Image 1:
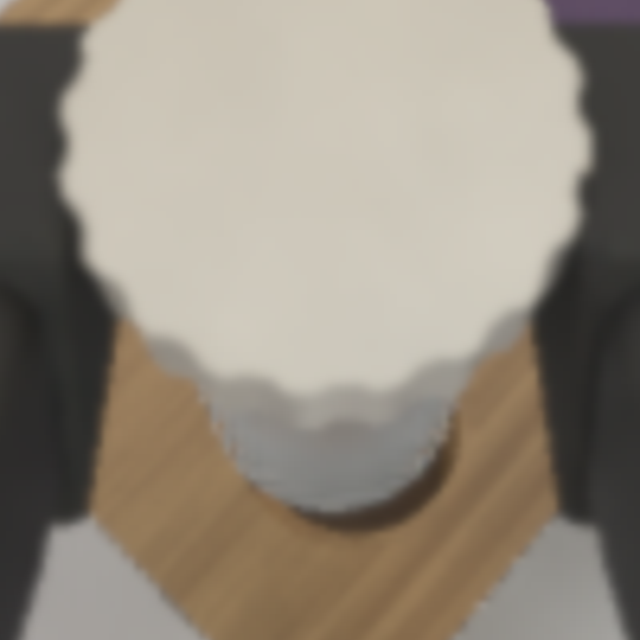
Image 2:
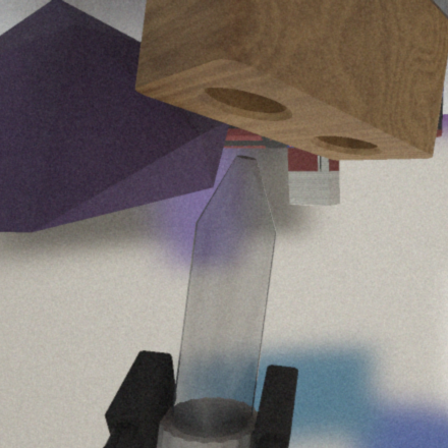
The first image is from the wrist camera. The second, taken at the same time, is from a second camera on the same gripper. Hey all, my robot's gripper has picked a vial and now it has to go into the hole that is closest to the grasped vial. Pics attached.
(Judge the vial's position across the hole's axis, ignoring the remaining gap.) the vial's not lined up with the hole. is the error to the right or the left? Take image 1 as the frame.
to the left

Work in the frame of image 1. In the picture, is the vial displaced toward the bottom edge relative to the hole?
Yes

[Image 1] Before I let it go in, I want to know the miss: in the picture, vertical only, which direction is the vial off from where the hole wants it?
Down

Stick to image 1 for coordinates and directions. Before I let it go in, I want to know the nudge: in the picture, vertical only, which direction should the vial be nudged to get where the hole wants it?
Up
